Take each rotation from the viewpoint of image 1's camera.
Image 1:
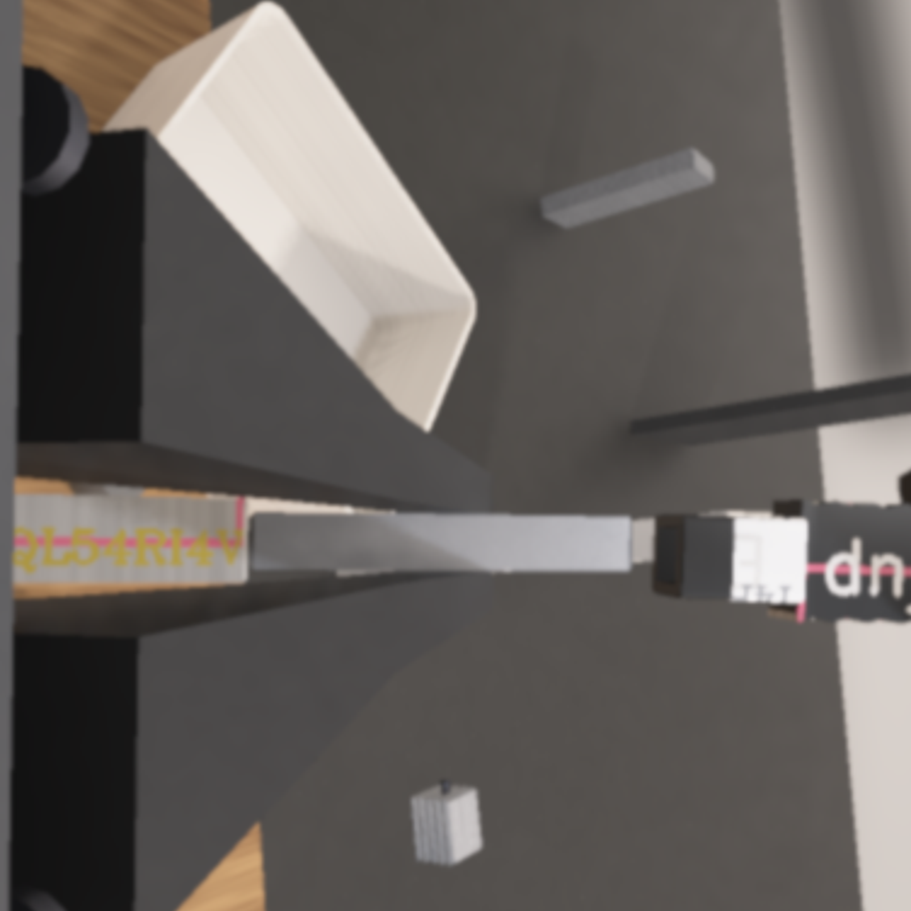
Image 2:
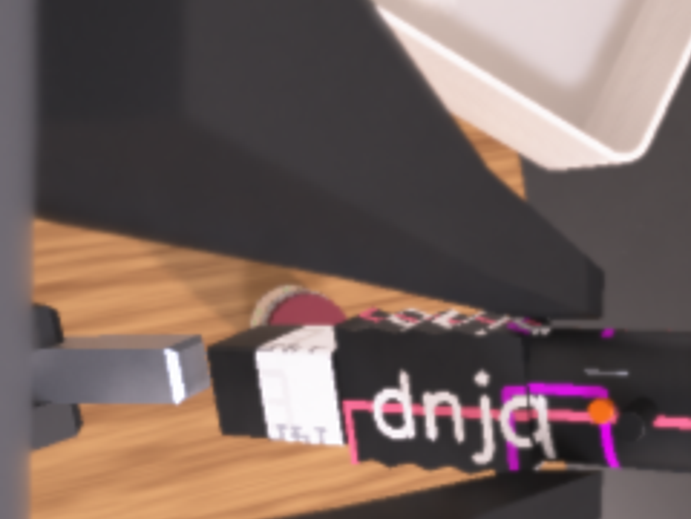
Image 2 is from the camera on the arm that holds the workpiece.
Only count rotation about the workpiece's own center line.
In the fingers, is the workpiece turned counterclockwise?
no
